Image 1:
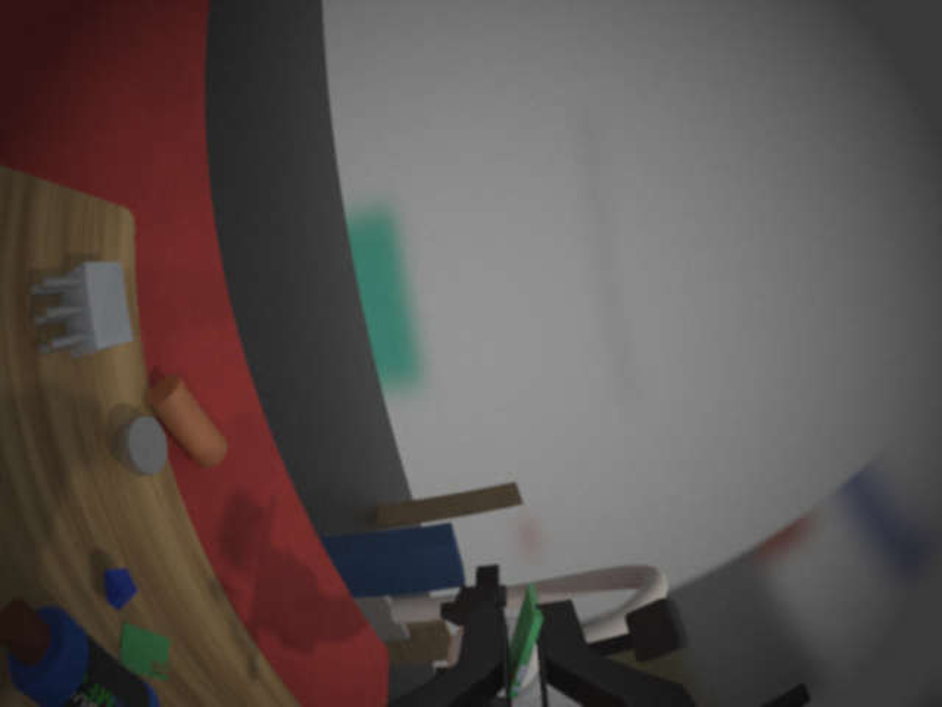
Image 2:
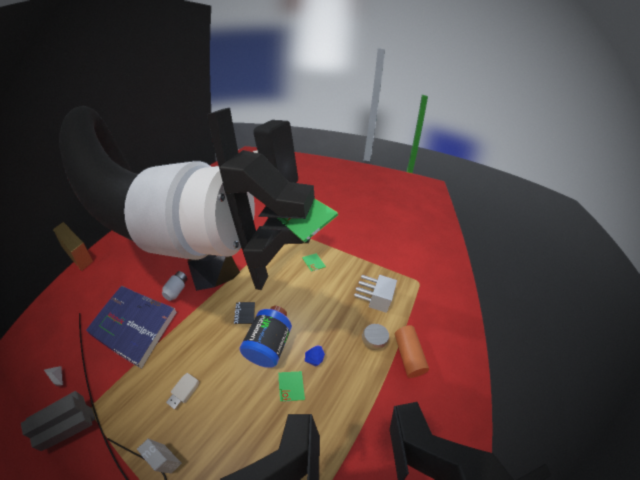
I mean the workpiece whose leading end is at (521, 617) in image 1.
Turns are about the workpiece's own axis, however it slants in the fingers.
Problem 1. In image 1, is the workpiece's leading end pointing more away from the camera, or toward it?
Away

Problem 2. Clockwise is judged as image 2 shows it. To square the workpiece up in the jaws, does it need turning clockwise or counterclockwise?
Clockwise
